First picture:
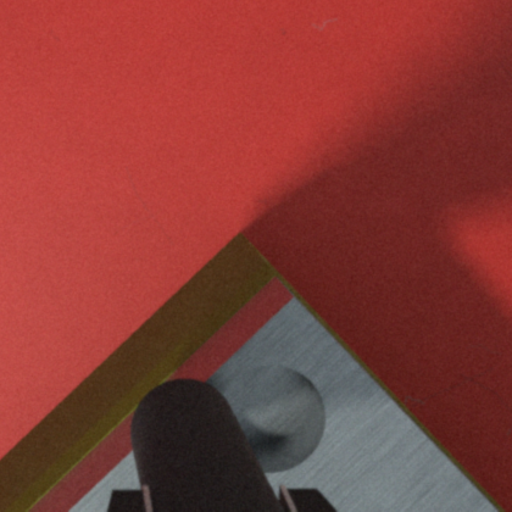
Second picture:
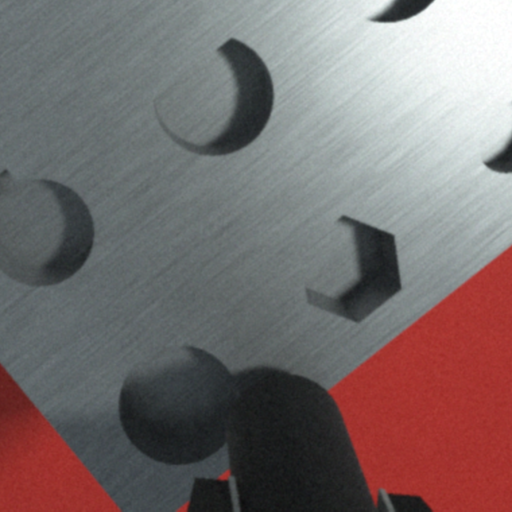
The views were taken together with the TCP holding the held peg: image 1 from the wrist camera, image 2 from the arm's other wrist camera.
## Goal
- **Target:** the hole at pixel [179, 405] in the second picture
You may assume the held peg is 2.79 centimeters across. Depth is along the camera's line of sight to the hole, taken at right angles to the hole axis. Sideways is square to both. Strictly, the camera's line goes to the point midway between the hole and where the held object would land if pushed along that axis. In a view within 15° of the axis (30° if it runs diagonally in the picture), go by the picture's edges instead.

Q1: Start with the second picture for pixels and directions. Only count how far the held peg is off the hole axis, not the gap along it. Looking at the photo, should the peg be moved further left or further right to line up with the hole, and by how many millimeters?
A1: Further left, 24 mm
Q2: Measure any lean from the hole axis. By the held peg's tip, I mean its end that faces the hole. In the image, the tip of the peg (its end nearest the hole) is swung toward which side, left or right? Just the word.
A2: right
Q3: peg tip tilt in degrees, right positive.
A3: 2
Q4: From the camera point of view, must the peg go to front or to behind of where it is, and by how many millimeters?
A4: To front, 7 mm
